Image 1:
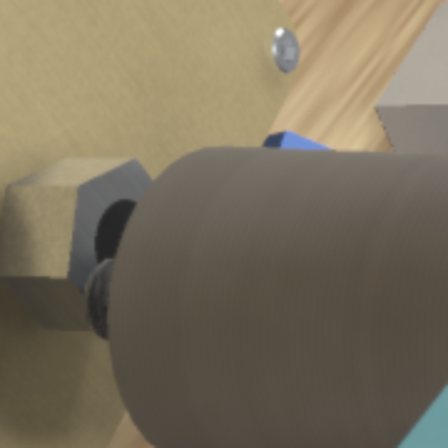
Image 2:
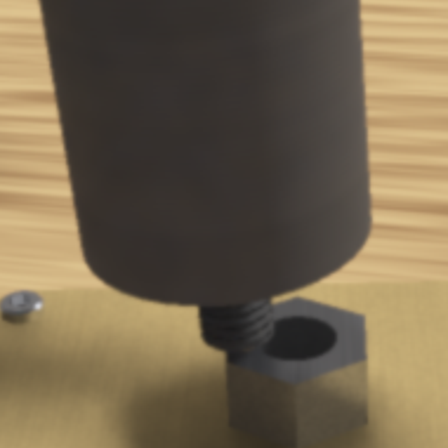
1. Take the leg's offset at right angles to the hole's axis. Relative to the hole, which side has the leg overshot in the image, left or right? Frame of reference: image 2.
Left
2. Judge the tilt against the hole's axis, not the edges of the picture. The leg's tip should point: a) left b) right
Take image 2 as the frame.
a
